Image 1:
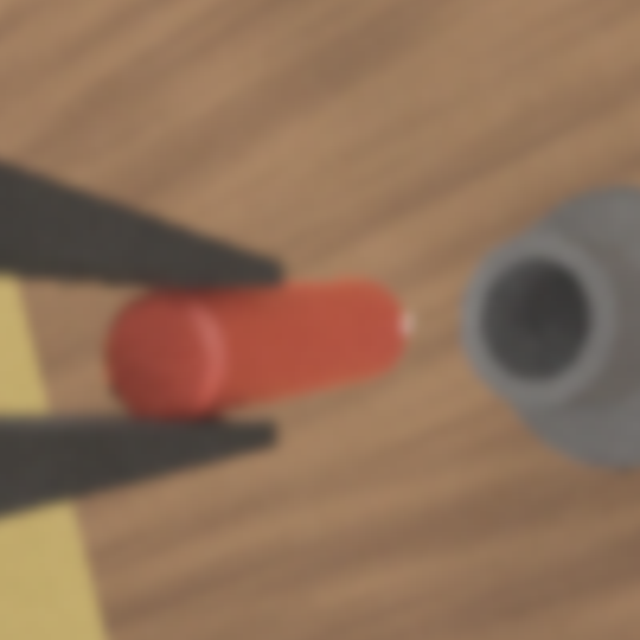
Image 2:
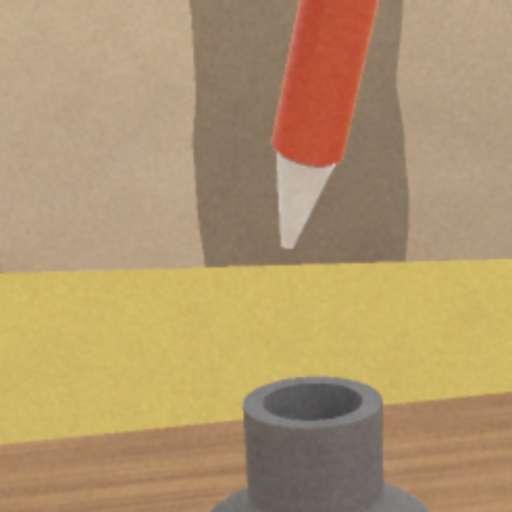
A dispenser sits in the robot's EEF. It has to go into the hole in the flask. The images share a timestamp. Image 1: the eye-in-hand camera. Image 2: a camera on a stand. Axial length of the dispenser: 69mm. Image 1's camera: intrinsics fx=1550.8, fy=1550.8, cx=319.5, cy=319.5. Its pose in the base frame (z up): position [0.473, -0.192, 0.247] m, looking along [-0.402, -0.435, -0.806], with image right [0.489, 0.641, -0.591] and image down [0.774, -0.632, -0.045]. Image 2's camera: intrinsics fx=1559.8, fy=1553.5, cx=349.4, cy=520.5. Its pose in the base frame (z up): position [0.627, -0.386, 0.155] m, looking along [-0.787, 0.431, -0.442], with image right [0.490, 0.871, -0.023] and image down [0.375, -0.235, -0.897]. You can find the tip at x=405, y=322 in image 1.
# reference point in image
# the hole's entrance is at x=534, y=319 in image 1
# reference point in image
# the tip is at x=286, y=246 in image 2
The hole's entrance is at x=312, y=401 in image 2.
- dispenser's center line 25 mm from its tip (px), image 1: x=335, y=332
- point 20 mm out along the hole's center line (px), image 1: x=461, y=312
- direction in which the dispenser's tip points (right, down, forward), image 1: [0.37, -0.04, 0.93]
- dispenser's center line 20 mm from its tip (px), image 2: x=310, y=133
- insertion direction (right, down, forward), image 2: [0.02, 0.90, 0.44]
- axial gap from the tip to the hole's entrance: 28.6 mm
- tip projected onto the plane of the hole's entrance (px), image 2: x=293, y=404
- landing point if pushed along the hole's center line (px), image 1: x=515, y=331

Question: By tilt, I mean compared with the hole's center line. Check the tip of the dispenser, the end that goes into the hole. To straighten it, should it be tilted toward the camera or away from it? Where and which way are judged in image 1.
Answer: Toward the camera

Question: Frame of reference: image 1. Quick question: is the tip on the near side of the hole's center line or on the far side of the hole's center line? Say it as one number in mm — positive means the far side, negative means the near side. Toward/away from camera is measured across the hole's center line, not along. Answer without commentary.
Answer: 3.0

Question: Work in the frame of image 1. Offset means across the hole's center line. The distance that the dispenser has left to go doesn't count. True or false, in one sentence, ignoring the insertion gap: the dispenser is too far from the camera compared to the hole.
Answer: True, it is too far from the camera.

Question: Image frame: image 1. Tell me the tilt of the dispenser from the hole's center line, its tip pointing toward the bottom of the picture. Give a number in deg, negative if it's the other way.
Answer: -4

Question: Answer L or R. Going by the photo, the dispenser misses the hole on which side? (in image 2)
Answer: L

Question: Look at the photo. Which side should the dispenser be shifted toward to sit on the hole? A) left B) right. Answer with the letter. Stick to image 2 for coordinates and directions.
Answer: B
